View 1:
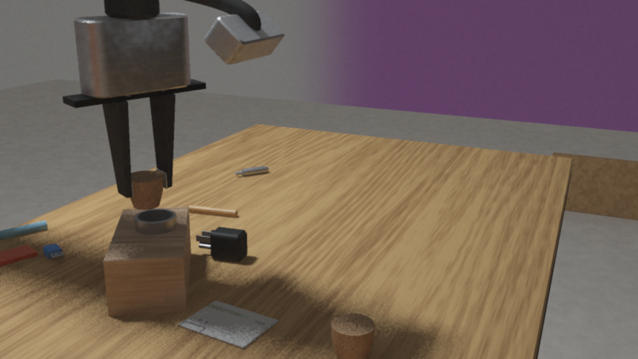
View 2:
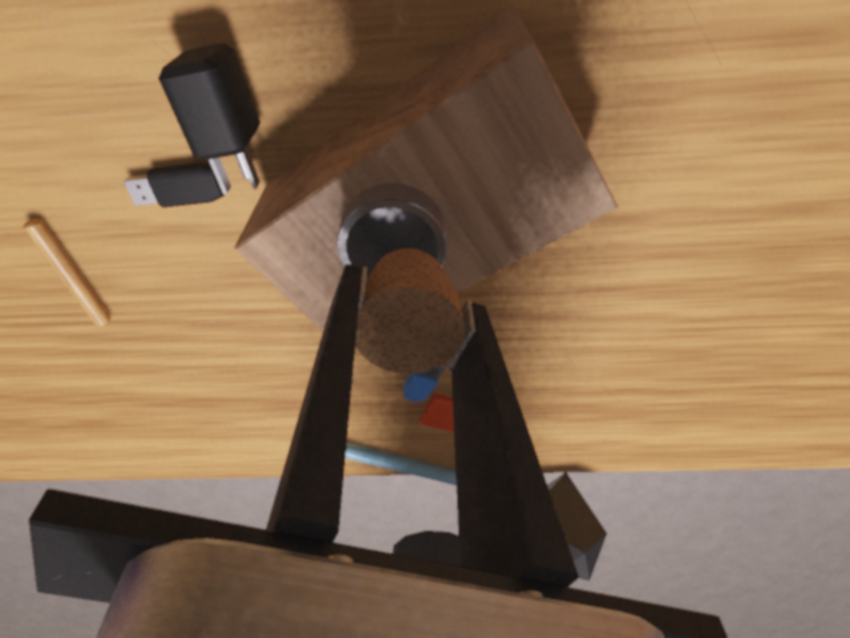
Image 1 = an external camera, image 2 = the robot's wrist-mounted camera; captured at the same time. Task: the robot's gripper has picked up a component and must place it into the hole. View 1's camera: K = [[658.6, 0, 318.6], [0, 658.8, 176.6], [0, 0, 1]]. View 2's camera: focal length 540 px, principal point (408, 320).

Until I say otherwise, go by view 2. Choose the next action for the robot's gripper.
Move the component 6 mm left and 4 mm toward the camera. Then push it straight in.
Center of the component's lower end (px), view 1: (146, 205)
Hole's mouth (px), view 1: (155, 215)
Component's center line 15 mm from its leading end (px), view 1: (145, 189)
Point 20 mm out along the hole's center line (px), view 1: (153, 195)
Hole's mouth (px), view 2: (391, 249)
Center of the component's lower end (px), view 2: (408, 278)
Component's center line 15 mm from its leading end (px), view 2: (408, 305)
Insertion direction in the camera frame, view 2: [0.03, -0.64, 0.77]
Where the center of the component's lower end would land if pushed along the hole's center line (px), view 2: (409, 259)
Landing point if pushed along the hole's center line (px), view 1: (147, 216)
